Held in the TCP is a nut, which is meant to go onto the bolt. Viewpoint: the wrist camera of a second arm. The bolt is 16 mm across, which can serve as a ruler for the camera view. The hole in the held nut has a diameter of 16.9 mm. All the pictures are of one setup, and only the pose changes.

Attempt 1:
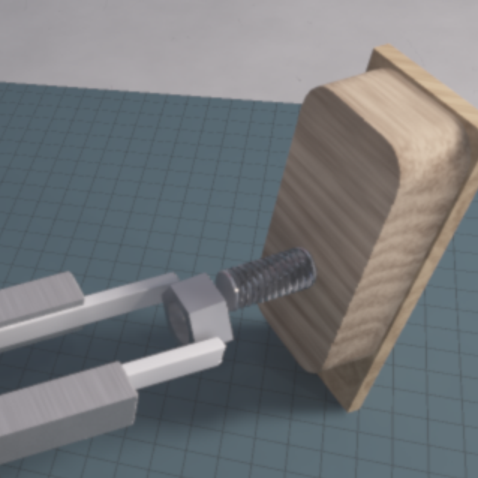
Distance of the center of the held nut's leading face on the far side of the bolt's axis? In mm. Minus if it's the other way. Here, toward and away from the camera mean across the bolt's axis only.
2.3
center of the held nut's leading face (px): (213, 310)
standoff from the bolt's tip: 5.1 mm

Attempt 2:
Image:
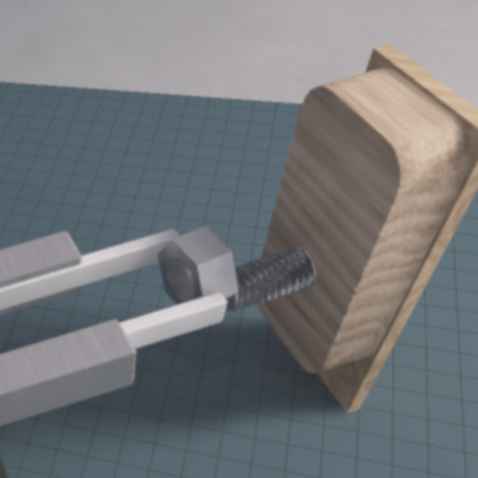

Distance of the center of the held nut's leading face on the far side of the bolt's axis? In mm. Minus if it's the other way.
-4.3
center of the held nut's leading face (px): (213, 265)
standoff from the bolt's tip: 3.5 mm

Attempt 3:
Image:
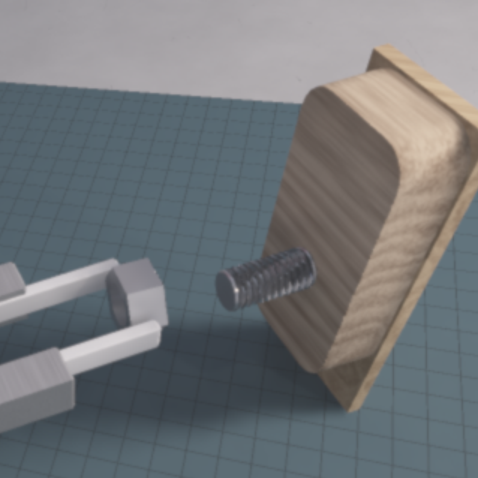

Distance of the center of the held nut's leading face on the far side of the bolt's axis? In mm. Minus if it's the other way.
9.9
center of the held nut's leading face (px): (153, 296)
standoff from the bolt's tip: 22.4 mm

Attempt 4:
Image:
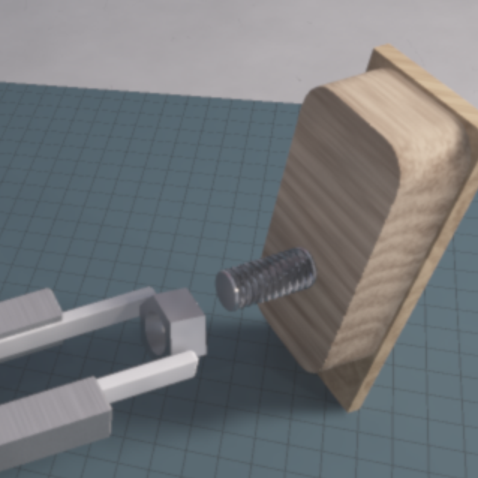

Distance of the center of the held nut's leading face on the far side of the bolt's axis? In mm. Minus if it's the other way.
11.7
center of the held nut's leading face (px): (188, 325)
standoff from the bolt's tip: 12.0 mm
